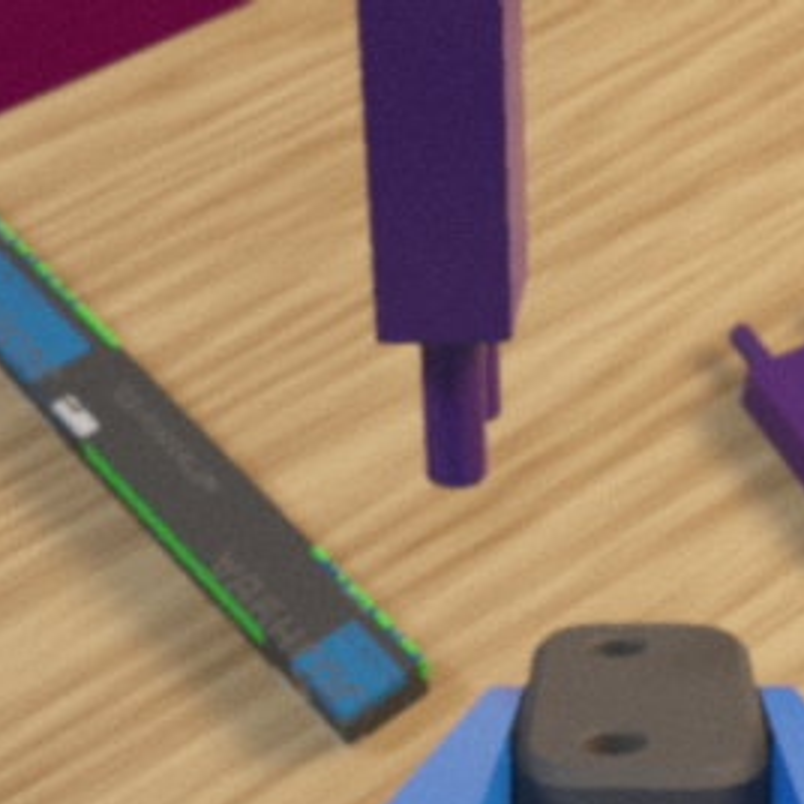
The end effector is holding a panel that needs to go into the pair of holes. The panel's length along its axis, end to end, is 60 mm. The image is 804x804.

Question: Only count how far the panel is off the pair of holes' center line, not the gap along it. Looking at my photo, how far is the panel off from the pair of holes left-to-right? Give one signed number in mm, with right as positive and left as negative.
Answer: -14.1 mm
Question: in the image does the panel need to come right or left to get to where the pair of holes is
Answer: right
